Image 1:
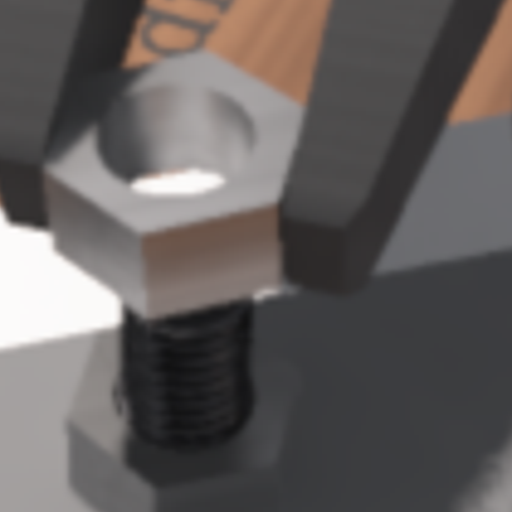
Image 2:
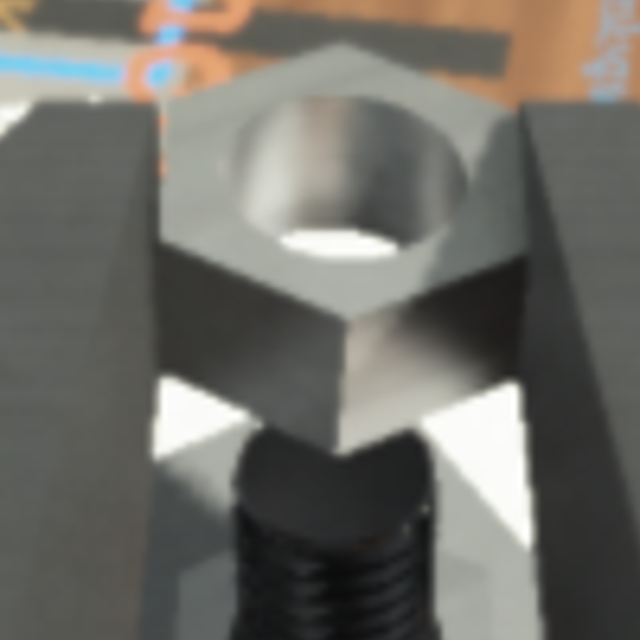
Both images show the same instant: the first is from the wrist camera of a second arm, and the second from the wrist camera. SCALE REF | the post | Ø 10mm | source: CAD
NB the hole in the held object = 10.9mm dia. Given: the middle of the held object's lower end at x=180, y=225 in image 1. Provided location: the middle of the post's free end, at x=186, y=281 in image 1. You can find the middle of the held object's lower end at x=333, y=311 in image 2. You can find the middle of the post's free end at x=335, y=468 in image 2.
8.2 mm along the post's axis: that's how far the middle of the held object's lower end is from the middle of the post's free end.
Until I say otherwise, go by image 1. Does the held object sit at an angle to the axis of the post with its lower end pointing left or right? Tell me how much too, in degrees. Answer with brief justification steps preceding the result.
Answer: Lower end at x=180, y=225
10 mm back along its center line: x=173, y=121
If it were straight, that would be at x=182, y=122
The difference has a component of 8.6 px left
At about 14.98 px/mm, that's 8.6 / 14.98 = 0.6 mm
Its upper end leans asin(0.6 / 10) = 3° that way, so its lower end points right
Final answer: right, 3°
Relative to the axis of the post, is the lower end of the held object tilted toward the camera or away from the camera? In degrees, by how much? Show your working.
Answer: If it were straight, the held object would be seen about 44° from end-on
It's seen about 44° from end-on
Its upper end leans 44 - 44 = 0°
Final answer: 0°
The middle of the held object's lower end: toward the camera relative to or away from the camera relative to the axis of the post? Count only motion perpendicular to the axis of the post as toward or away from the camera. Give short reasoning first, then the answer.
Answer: Image 1: lower end at x=180, y=225, post at x=186, y=281
Image 2: lower end at x=333, y=311, post at x=335, y=468
Let g be the gap along the axis, d the offset away from image 1's camera, and s the offset to the right in image 1
s ≈ -0.4 mm
In image 1 it looks 3.9 mm out along the axis: 0.67 g + 0.74 d = 3.9
In image 2 it looks 7.2 mm out along the axis: 0.68 g - 0.72 d - 0.18 s = 7.2
Solving: g = 8.2 mm, d = -2.2 mm
Final answer: toward
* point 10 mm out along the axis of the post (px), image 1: x=188, y=184
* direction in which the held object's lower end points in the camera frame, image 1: [0.11, 0.79, 0.61]
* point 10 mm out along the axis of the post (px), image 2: x=335, y=316
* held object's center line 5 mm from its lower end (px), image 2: x=339, y=231
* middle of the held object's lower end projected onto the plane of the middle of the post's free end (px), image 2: x=333, y=433
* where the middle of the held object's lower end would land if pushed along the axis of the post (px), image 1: x=179, y=303
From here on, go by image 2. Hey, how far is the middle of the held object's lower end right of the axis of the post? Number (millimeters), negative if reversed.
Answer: -0.1
